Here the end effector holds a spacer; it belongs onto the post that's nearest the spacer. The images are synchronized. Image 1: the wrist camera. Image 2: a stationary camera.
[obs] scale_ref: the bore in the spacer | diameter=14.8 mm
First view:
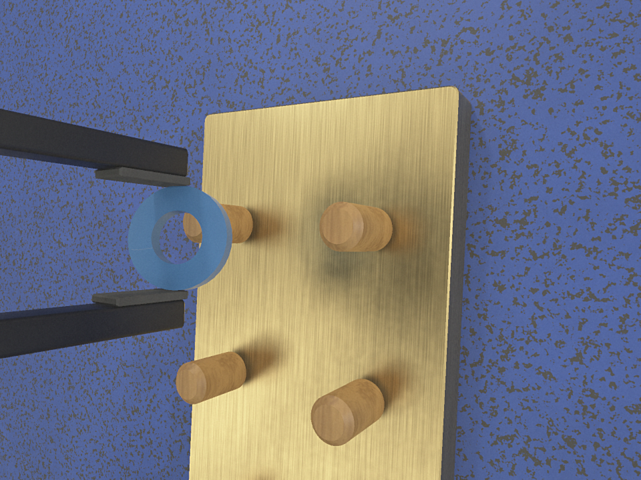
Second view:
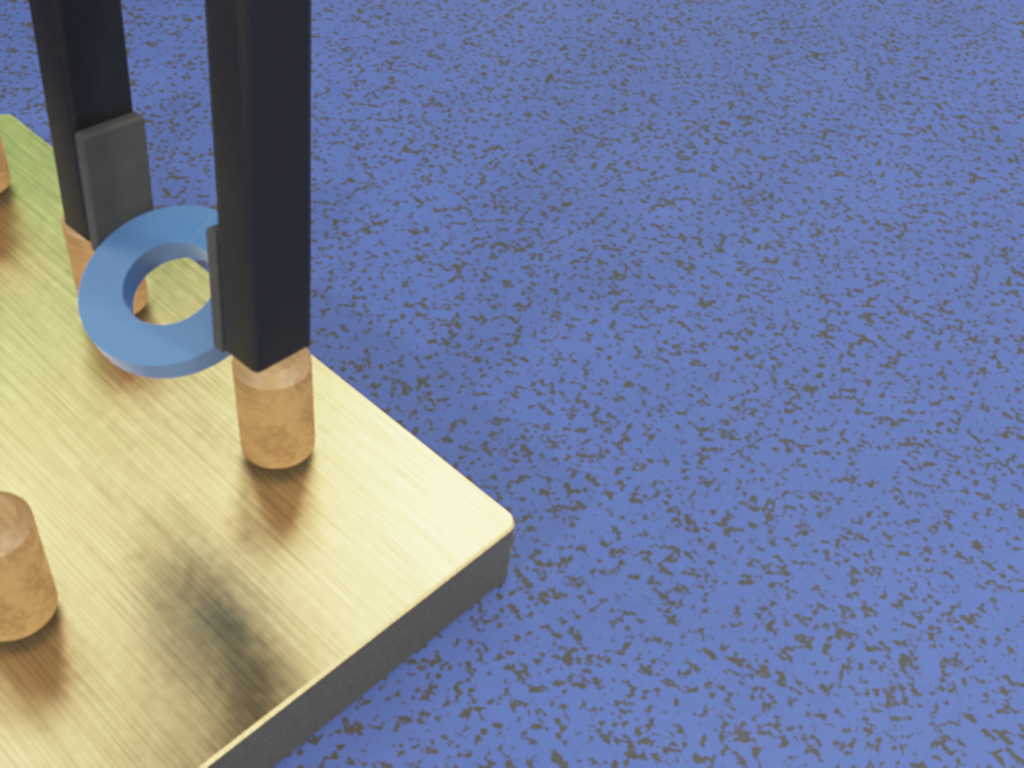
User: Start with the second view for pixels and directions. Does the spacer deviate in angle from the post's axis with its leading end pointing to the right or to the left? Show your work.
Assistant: Leading end at (179, 297)
10 mm back along its center line: (156, 263)
If it were straight, that would be at (172, 247)
The difference has a component of 16.8 px to the left
At about 6.91 px/mm, that's 16.8 / 6.91 = 2.4 mm
Its tail end leans asin(2.4 / 10) = 14° that way, so its leading end points to the right
Answer: Right
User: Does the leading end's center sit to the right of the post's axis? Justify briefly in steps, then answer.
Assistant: Leading end at (179, 297), post at (271, 353)
Gap along the axis ≈ 16.0 mm
Pushed straight on, it lands at (190, 371)
Its miss has a component of 82.6 px to the left
Scale that way ≈ 6.11 px/mm
Offset = 82.6 / 6.11 = 13.5 mm
Answer: No
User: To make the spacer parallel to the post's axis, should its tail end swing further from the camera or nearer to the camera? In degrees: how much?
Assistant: Further, 16°
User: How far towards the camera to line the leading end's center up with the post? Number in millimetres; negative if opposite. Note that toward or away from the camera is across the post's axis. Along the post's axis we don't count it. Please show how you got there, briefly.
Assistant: The second view: leading end at (179, 297), post at (271, 353)
The first view: leading end at (183, 239), post at (193, 221)
Let g be the gap along the axis, d the offset away from the second view's camera, and s the offset to the right in the second view
s ≈ -13.5 mm
In the second view it looks 9.7 mm out along the axis: 0.73 g + 0.68 d + 0.03 s = 9.7
In the first view it looks 5.0 mm across the axis (down is positive): 0.86 d - 0.52 s = 5.0
Solving: g = 16.0 mm, d = -2.3 mm
Answer: -2.3
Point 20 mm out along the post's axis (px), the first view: (142, 218)
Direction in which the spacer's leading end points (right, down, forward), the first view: [0.17, 0.10, 0.98]
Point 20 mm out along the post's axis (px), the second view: (264, 261)
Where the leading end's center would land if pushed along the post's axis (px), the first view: (222, 240)
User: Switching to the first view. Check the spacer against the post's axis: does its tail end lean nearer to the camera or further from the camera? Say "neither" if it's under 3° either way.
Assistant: Nearer
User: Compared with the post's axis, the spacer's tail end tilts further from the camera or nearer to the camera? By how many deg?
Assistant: Nearer, 21°
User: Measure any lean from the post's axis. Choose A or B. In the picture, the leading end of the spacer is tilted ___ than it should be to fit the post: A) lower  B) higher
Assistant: A
